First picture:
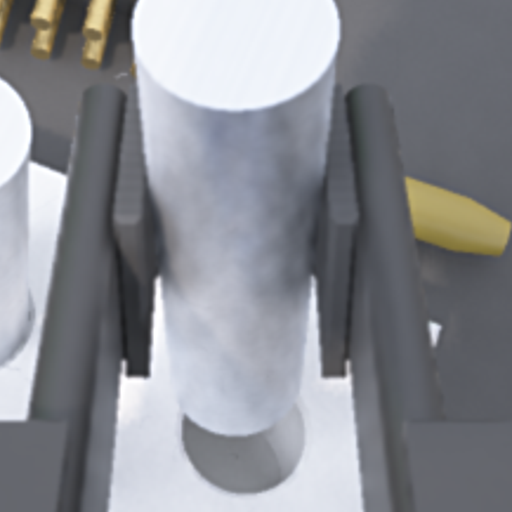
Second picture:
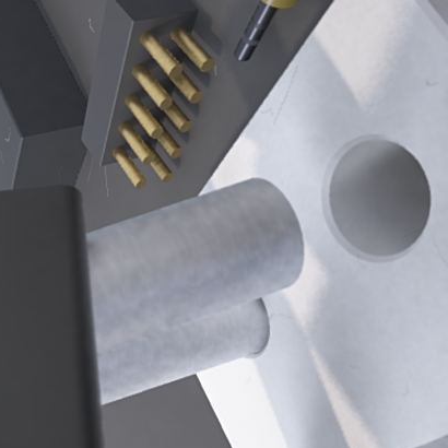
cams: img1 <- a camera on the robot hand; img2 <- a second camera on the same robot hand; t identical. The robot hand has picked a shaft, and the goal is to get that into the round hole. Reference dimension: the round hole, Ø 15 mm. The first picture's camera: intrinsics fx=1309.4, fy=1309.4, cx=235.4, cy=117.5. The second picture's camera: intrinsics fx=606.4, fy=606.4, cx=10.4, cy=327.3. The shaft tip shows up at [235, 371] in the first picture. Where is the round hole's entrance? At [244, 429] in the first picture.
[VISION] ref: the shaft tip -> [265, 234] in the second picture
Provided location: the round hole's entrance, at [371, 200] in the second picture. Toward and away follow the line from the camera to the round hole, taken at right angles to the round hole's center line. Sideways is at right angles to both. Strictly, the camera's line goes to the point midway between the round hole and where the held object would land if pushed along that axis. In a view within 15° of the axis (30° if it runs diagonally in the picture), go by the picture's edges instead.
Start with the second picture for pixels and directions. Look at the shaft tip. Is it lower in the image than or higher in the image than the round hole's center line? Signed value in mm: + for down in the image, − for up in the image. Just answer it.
1
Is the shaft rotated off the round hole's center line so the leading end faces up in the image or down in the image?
Up
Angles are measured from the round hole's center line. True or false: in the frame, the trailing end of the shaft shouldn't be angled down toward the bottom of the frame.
True
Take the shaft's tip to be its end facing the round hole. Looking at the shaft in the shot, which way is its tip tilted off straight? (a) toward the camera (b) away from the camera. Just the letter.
a
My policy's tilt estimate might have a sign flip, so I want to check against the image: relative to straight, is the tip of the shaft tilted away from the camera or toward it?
The tip is tilted toward the camera.
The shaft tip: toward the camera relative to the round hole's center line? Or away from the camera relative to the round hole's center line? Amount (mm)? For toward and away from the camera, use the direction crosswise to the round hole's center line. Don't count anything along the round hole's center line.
Away, 4 mm
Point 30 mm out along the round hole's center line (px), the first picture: [288, 332]
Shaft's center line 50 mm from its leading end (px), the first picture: [235, 114]
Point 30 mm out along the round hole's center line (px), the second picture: [166, 256]
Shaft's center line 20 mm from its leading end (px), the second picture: [121, 284]
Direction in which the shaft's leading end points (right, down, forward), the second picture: [0.94, -0.33, 0.11]
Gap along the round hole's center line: 14 mm
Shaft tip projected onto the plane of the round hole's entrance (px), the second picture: [350, 210]
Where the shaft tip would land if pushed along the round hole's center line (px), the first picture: [220, 412]
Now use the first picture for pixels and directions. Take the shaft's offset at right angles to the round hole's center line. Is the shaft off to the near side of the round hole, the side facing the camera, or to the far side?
far
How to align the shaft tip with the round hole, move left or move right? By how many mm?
Right, 3 mm
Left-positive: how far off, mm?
3 mm
